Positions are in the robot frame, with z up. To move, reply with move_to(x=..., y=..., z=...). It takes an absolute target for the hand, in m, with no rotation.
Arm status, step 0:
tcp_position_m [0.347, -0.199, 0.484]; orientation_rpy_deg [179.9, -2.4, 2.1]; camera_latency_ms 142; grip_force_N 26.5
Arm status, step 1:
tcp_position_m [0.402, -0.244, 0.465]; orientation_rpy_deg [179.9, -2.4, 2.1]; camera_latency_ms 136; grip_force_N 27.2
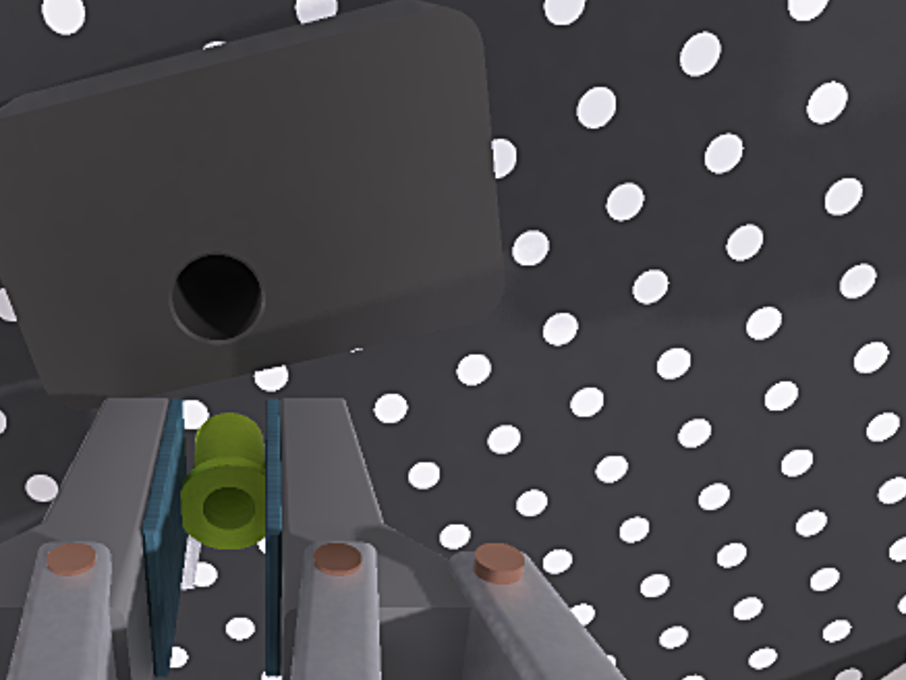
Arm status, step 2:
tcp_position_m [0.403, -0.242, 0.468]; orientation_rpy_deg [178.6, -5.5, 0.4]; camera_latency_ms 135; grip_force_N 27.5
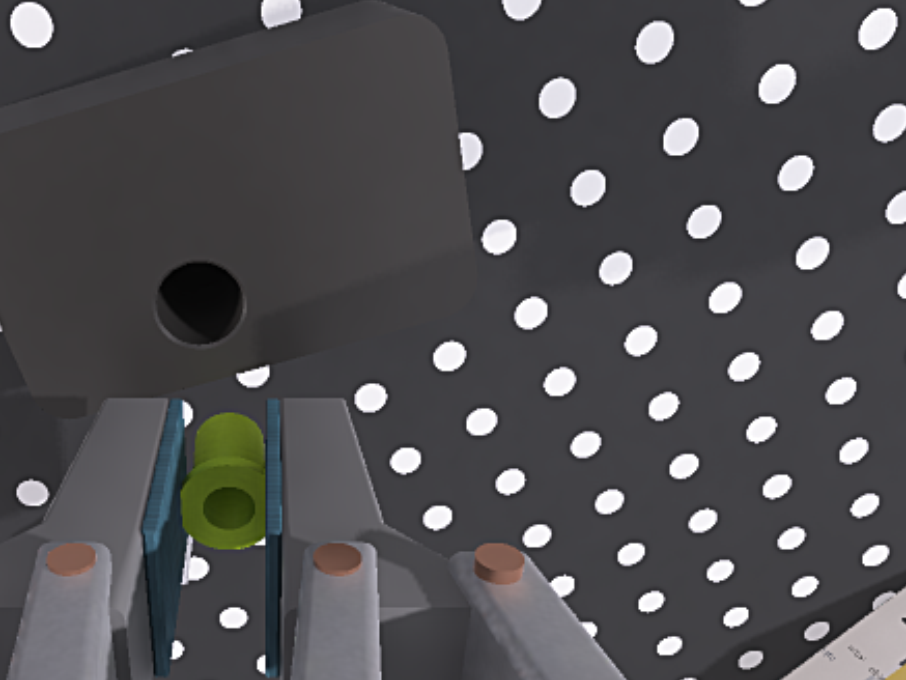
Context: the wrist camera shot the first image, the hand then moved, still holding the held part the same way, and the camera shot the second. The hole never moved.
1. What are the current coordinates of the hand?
[0.403, -0.242, 0.468]
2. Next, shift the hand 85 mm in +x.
move_to(x=0.488, y=-0.242, z=0.468)
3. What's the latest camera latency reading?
135 ms
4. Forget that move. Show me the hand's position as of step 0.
[0.347, -0.199, 0.484]
